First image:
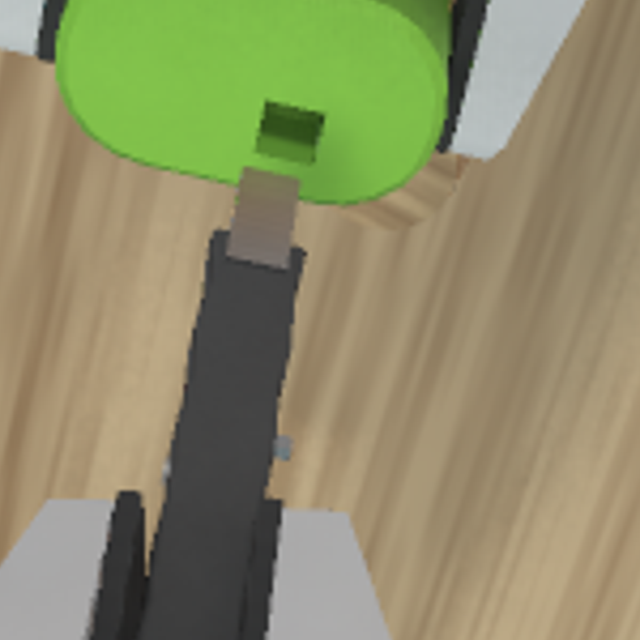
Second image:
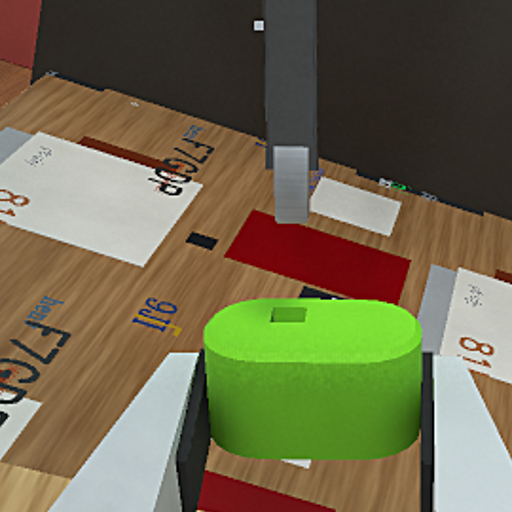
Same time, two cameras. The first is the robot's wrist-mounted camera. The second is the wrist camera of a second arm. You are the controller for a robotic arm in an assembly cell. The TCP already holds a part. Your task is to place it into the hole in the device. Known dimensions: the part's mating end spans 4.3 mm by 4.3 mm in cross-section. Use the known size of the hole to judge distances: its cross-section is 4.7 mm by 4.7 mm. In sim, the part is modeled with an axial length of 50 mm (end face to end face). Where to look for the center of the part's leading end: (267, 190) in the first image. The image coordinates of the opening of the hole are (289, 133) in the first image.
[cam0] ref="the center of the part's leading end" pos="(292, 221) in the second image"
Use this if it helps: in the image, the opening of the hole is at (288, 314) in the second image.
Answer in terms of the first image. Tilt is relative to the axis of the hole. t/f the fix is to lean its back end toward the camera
true

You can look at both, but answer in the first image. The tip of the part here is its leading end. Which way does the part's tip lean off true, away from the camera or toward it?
Toward

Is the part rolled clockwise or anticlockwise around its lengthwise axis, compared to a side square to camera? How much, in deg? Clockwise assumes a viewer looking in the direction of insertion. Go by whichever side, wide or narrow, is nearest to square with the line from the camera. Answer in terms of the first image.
clockwise, 2 degrees

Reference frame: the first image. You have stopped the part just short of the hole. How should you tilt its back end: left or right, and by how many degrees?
Right, 2°

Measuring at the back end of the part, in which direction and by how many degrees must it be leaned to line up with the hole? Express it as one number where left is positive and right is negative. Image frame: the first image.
-2°

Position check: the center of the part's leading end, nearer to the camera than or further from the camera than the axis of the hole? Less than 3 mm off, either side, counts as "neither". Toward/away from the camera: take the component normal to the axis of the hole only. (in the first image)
nearer

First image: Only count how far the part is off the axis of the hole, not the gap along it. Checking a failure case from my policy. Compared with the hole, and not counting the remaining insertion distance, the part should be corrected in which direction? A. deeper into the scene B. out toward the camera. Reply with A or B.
A

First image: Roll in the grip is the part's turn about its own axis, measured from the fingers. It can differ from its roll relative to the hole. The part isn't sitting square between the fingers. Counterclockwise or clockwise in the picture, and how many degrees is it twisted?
Clockwise, 10°

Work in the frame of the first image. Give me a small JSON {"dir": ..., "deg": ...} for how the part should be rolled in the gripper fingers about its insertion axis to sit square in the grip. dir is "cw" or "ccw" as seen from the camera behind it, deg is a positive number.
{"dir": "ccw", "deg": 10}

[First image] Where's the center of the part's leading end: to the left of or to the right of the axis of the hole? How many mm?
left, 1.1 mm
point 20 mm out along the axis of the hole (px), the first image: (272, 270)
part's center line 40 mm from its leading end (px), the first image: (193, 613)
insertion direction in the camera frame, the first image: [-0.02, -0.61, 0.79]
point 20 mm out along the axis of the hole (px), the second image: (283, 177)
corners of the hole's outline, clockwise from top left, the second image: (273, 307), (307, 307), (304, 322), (270, 322)
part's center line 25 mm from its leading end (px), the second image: (291, 21)
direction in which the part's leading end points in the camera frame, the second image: [-0.03, 0.95, 0.31]
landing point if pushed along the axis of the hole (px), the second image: (296, 326)
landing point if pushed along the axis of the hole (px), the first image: (281, 88)

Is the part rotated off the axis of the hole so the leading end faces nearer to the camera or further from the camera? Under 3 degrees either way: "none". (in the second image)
nearer

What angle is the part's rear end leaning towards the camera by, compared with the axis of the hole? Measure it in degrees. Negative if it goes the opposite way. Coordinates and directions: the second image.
-12
